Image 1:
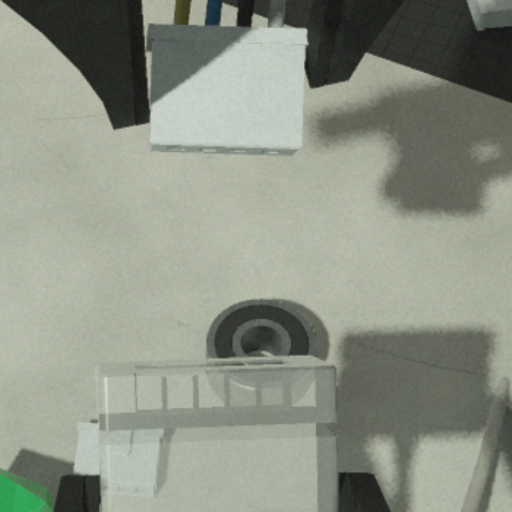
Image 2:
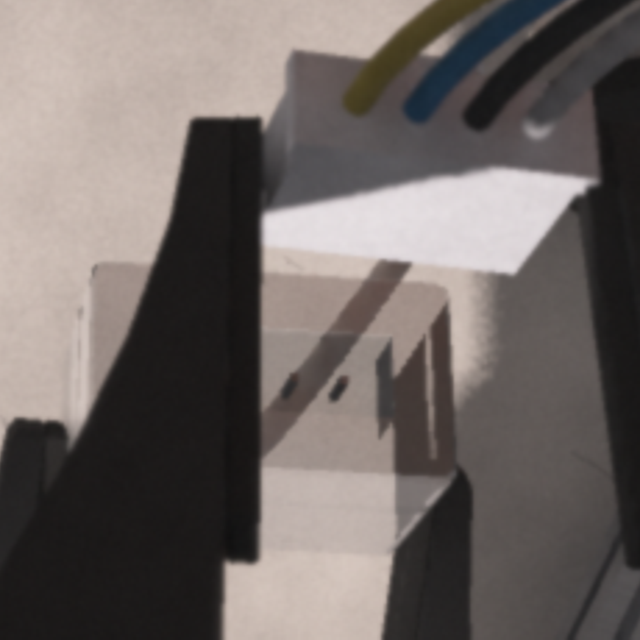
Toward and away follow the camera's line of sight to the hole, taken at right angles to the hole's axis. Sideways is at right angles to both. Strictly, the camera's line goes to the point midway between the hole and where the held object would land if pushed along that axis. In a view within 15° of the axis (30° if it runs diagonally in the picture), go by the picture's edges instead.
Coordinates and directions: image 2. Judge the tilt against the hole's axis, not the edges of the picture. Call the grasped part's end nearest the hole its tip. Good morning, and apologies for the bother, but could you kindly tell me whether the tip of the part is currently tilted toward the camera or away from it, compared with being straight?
Toward

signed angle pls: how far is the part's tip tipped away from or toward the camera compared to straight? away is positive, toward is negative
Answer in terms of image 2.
-5°

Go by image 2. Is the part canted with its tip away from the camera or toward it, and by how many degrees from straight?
Tip toward the camera, 5°

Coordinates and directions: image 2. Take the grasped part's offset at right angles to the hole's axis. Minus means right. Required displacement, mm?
1.6 mm

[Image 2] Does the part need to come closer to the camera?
Yes.

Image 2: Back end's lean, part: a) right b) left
a
